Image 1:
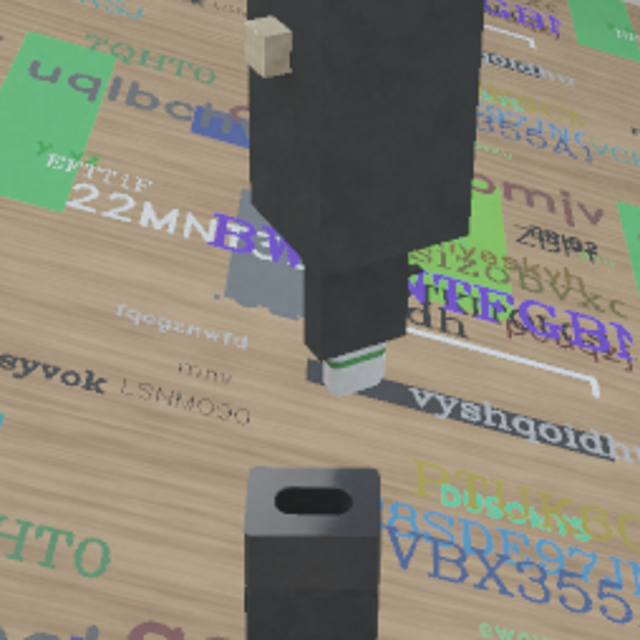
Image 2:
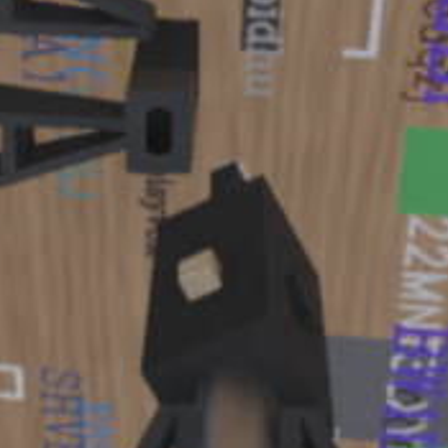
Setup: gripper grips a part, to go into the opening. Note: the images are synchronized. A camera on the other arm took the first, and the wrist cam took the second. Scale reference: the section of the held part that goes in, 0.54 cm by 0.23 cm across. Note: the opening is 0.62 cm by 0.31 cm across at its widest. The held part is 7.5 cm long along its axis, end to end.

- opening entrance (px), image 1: [313, 500]
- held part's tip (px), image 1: [353, 384]
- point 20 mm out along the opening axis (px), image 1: [316, 298]
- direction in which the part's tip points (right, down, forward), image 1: [-0.01, 0.88, 0.47]
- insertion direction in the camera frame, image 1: [-0.02, 0.88, 0.47]
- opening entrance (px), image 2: [158, 132]
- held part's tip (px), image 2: [239, 176]
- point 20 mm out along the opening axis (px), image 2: [146, 215]
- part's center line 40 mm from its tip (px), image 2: [238, 384]
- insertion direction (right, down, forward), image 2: [0.01, -0.24, 0.97]
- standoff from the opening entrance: 0.0043 m
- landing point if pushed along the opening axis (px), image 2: [239, 159]
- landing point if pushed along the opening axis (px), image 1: [352, 423]

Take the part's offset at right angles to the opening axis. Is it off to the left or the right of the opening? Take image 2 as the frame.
right

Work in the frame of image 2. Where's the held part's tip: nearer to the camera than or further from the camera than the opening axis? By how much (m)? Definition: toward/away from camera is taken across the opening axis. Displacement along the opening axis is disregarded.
further, 0.0027 m

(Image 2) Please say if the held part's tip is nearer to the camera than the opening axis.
no

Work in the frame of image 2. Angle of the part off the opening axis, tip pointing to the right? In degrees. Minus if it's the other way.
-1

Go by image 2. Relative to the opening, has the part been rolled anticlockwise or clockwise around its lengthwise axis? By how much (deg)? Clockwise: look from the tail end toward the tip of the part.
anticlockwise, 28 degrees

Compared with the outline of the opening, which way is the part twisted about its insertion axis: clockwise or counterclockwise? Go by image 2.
It's twisted counterclockwise.
